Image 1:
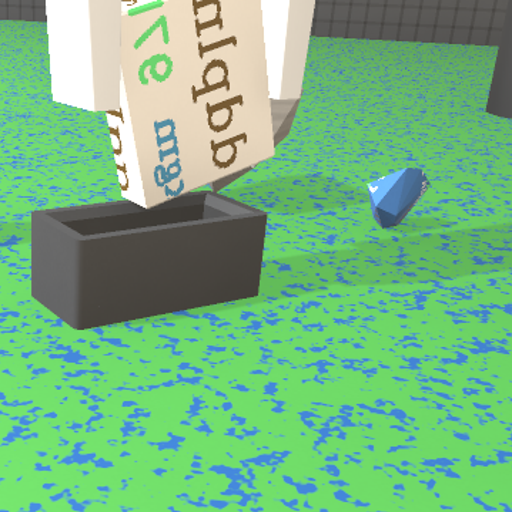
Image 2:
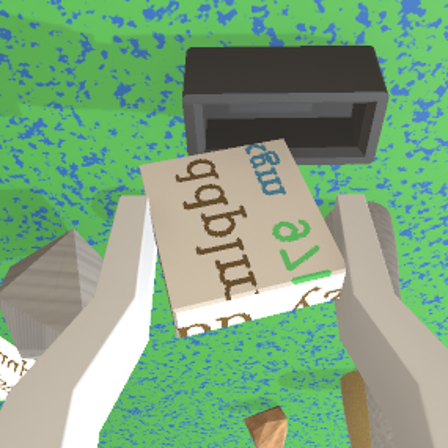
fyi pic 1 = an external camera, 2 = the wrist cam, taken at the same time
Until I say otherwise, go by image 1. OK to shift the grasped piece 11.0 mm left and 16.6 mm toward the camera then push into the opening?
Not yet. Tilt the grasped piece's rear end 12° right and 9° away from the camera, pivoting on its leading end. Then make that move, and guide it straight in.
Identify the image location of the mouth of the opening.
[150, 212]
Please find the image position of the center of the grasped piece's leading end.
[199, 177]
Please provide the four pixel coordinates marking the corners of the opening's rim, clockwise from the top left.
[56, 214], [204, 196], [242, 211], [87, 232]
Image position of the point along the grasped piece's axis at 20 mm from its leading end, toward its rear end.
[188, 98]
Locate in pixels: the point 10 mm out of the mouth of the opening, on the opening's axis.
[153, 170]
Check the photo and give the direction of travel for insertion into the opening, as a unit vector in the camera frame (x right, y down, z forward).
[-0.02, 0.90, 0.43]
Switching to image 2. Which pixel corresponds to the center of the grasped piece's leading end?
[213, 166]
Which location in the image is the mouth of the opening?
[283, 131]
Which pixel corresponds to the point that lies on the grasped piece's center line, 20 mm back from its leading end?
[233, 221]
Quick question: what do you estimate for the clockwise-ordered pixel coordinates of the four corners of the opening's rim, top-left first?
[201, 109], [368, 107], [358, 151], [205, 154]
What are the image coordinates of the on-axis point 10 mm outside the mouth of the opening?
[286, 158]
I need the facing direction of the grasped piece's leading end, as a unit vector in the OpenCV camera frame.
[-0.28, -0.72, 0.64]
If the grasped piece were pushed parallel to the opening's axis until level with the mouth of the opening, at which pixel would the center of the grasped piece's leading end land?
[213, 153]
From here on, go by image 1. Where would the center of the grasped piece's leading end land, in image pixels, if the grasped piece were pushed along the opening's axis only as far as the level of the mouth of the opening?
[197, 197]
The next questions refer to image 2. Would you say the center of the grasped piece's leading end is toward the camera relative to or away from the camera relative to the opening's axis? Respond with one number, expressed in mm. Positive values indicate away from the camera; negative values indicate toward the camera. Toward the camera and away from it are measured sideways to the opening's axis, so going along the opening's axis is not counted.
6.8
